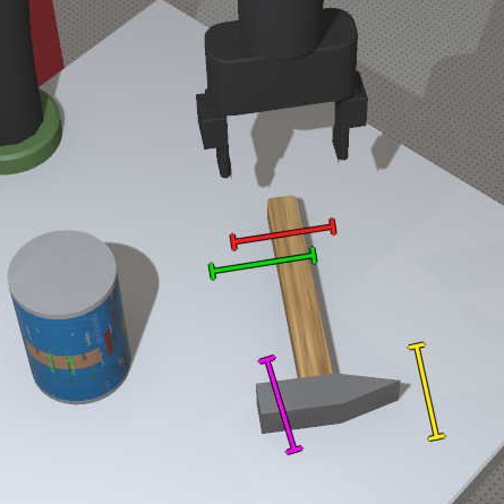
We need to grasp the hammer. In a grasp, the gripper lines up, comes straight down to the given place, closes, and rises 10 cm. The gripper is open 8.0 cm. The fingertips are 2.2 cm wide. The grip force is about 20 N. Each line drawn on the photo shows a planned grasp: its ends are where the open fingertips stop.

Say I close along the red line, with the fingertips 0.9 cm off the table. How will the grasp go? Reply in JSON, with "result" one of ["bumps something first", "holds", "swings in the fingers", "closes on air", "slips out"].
{"result": "swings in the fingers"}
